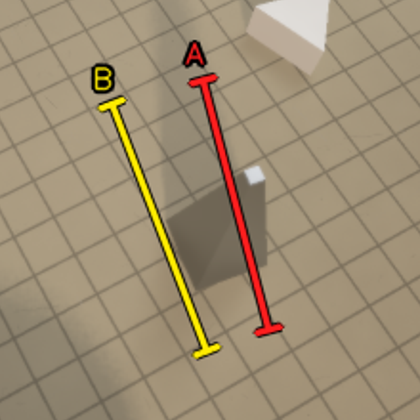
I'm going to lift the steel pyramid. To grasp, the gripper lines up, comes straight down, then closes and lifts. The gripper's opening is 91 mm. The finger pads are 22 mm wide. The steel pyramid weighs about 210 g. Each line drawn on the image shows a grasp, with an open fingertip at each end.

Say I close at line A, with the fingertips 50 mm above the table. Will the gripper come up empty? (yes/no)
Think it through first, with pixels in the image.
Open fingertips: (203, 80) and (268, 329)
Way in: clear.
The fingers overlap it by 19 mm from their tips.
Width at the pads: 13 mm
Once gripped, the pads press on it about 10° from head-on.
Weight: about 210 g
Center of mass: (225, 225), 0 mm horizontally from the middle of where it's gripped
The pads can hold that.
Answer: no
